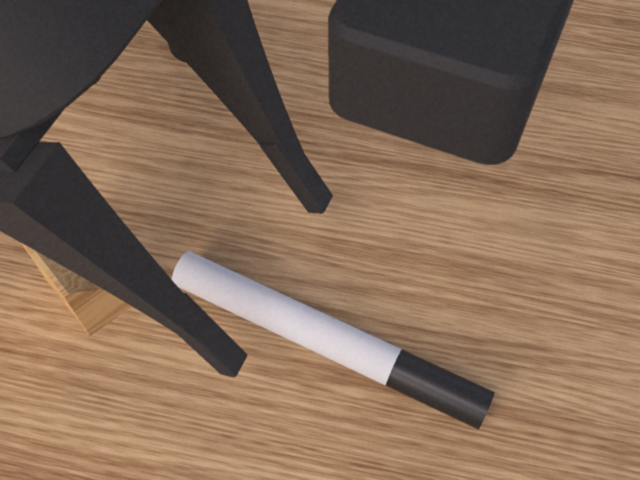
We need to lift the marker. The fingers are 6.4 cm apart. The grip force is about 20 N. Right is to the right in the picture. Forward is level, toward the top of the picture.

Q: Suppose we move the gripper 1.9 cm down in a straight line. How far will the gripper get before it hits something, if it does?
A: All the way
